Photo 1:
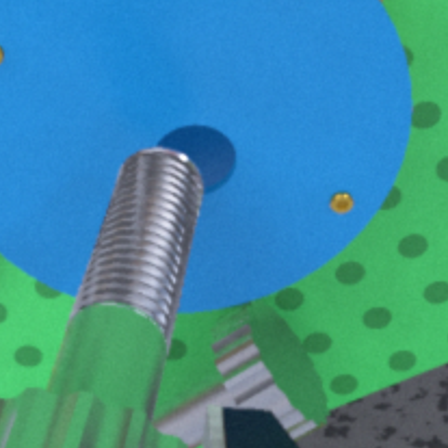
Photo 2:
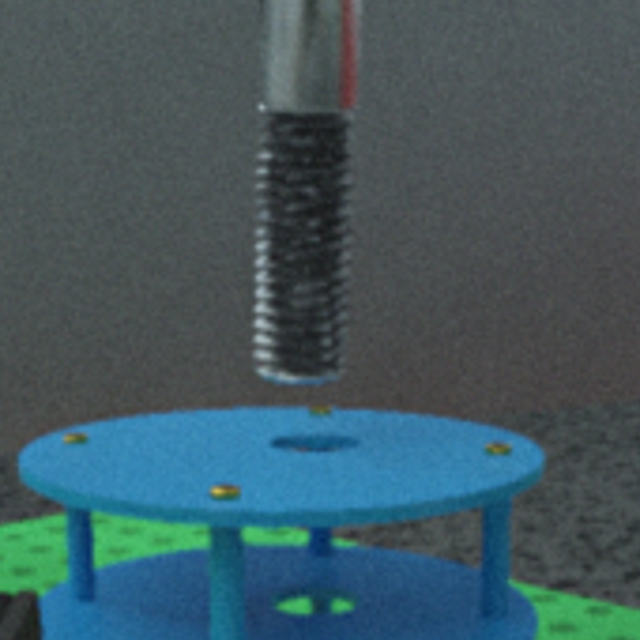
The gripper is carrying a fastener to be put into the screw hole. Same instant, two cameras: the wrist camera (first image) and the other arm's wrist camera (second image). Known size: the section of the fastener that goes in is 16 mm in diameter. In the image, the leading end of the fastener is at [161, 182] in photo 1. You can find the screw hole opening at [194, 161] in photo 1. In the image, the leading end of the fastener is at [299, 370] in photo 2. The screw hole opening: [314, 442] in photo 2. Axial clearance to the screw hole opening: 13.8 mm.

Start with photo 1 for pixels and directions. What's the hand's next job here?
Tilt the fastener's rear end 10° right, pivoting on its tip. Shift the fastener 6 mm right and 5 mm away from the camera. Then push it straight in.
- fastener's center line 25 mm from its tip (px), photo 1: [138, 264]
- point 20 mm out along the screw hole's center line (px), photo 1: [200, 222]
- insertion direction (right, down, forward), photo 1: [-0.02, -0.53, 0.85]
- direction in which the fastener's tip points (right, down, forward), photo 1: [0.16, -0.50, 0.85]
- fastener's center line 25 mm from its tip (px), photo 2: [304, 225]
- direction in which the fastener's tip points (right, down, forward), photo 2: [-0.04, 0.97, 0.24]
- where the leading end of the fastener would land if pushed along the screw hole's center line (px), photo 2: [300, 451]
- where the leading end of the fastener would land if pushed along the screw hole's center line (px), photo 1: [159, 141]
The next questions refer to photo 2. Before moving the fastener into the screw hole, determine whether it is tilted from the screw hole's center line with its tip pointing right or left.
left
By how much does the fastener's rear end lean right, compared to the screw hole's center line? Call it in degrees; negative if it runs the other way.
2
